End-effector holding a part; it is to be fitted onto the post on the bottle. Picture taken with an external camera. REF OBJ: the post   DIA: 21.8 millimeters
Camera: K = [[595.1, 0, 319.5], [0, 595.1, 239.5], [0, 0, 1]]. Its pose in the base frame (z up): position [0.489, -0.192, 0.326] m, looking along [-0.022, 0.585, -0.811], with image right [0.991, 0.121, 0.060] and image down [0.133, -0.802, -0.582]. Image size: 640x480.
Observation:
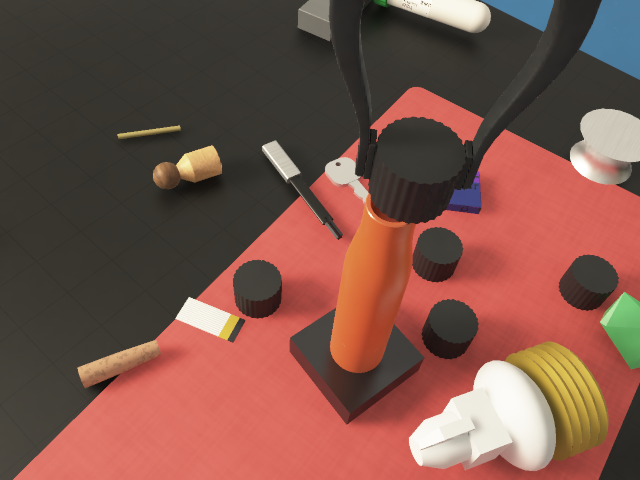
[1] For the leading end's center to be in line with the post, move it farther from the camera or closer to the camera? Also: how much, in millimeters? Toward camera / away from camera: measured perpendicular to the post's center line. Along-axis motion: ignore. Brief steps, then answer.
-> Leading end at [409, 190], post at [393, 204]
Gap along the axis ≈ 20.7 mm
Pushed straight on, it lands at [399, 225]
Its miss has a component of 18.7 px closer to the camera
Scale that way ≈ 2.0 px/mm
Offset = 18.7 / 2.0 = 9.4 mm
Answer: farther, 9.4 mm
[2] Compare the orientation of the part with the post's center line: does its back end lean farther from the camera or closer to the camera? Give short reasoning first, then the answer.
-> If it were straight, the part would be seen about 42° from end-on
It's seen about 40° from end-on
Its back end leans 42 - 40 = 2° closer to the camera, so its leading end points farther from the camera
Answer: closer
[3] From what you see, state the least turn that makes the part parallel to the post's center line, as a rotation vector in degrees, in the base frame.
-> [-2, 0, 0]
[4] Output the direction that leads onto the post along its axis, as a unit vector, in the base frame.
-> [0.00, 0.00, -1.00]
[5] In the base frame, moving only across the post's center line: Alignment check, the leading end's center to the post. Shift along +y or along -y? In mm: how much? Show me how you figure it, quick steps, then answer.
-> Move right ≈ -4.4 mm, along [0.99, -0.15, 0.00]
Move farther from the camera ≈ 9.4 mm, along [0.15, 0.99, 0.00]
y: -4.4 × -0.15 + 9.4 × 0.99 = 10.0 mm
Answer: +y, 10.0 mm
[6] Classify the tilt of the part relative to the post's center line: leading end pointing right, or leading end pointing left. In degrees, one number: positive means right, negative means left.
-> -1
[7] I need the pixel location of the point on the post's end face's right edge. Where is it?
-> [419, 211]
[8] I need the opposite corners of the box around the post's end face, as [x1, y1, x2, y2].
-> [366, 184, 419, 225]
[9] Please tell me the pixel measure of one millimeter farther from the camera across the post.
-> 2.0
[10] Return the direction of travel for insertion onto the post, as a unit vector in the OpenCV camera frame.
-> [-0.06, 0.58, 0.81]
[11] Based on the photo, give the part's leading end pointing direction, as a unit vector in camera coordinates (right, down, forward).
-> [-0.06, 0.55, 0.83]
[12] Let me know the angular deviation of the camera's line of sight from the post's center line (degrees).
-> 40 degrees
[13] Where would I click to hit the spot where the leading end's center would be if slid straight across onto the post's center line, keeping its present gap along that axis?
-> [402, 168]
